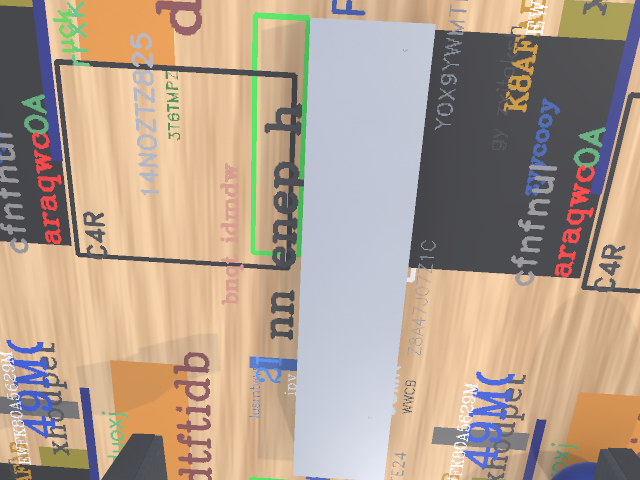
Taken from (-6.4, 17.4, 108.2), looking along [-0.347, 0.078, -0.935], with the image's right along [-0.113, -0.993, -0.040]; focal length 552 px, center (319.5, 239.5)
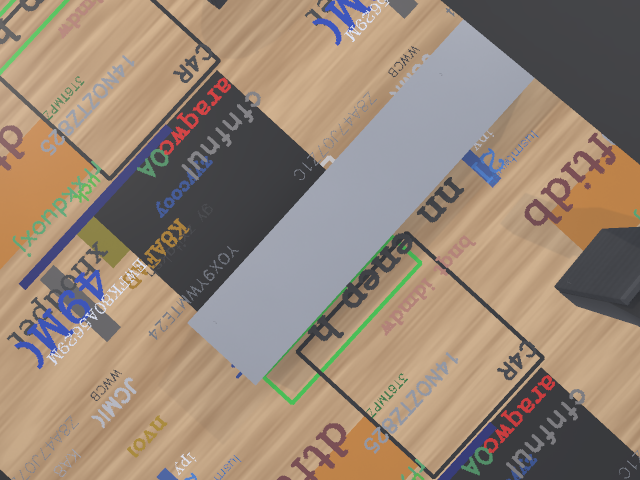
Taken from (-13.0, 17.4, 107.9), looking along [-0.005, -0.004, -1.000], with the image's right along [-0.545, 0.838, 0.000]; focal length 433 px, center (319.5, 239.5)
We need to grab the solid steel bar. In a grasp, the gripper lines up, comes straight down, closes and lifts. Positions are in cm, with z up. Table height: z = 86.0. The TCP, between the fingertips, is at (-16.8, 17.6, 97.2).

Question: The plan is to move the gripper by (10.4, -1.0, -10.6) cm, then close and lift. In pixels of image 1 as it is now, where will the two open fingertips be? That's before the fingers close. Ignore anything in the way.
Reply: (220, 29) and (515, 29)

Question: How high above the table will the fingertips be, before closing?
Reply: 0.6 cm

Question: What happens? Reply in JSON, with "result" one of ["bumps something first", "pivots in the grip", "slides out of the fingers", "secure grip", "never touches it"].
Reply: {"result": "pivots in the grip"}

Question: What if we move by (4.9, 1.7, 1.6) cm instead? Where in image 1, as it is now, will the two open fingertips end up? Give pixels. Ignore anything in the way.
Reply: (8, 335) and (552, 347)

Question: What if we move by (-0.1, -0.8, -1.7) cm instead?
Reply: (214, 422) and (597, 433)

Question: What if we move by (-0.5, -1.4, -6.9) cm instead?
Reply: (261, 338) and (552, 344)

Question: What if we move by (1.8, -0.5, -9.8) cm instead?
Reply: (241, 254) and (506, 259)

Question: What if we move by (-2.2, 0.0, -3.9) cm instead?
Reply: (215, 431) and (538, 440)

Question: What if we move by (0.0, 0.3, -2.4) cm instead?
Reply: (181, 406) and (548, 416)

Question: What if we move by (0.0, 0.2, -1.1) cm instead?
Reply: (171, 436) and (568, 448)
